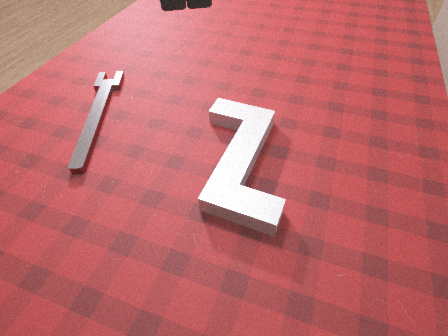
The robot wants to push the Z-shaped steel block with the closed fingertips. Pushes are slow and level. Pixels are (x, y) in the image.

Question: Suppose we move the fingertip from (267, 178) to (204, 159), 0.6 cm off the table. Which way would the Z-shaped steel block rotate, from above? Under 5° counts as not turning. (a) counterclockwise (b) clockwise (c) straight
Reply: b

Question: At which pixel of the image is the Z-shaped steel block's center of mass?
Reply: (241, 155)

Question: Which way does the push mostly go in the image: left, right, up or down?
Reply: left
